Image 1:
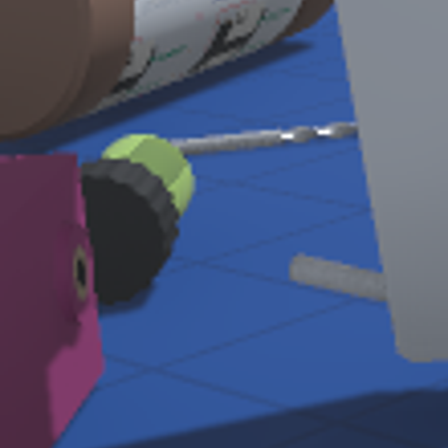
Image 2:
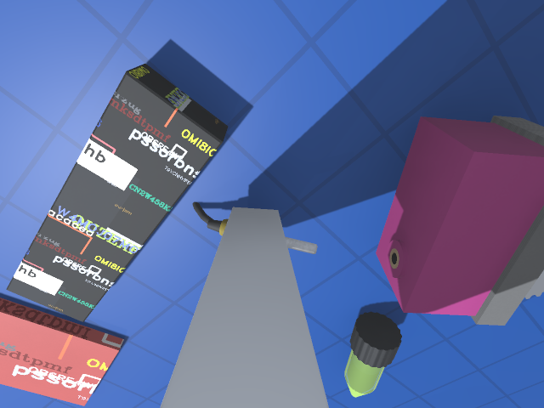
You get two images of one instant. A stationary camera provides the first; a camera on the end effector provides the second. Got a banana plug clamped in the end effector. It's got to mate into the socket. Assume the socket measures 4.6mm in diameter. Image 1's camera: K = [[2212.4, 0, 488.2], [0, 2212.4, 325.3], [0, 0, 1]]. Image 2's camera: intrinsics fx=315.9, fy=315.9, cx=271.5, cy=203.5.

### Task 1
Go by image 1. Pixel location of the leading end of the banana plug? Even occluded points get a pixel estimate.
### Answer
(290, 266)
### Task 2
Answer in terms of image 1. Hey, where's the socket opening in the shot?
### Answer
(81, 272)
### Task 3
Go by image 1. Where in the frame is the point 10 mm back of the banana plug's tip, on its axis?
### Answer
(358, 281)
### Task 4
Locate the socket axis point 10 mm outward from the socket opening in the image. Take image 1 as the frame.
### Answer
(148, 269)
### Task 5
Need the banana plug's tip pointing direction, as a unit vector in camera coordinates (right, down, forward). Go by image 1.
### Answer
[-0.98, -0.22, -0.01]
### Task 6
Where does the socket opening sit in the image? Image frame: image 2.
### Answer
(394, 258)
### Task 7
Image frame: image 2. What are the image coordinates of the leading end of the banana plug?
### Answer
(316, 249)
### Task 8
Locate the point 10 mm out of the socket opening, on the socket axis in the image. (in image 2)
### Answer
(369, 257)
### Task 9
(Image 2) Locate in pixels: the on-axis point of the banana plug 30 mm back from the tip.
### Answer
(243, 231)
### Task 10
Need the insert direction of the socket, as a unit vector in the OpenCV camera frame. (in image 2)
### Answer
[1.00, 0.07, 0.06]
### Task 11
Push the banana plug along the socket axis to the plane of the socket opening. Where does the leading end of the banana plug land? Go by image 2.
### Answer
(395, 254)
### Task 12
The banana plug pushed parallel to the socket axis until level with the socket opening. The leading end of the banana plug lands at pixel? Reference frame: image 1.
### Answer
(77, 277)
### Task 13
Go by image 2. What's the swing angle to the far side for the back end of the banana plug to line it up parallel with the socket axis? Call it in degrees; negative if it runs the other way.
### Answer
-13
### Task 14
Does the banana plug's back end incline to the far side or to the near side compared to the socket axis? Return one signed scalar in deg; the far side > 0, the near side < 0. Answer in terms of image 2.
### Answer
13
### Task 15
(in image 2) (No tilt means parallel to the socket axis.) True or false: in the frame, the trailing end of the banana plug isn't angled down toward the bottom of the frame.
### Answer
True
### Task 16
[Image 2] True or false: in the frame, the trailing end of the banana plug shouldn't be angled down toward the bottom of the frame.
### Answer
False
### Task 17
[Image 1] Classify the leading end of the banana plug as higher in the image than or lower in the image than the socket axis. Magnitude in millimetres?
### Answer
Lower, 0.7 mm
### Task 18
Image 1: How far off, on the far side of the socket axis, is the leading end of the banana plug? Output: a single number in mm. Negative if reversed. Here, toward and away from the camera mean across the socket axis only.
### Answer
-2.1
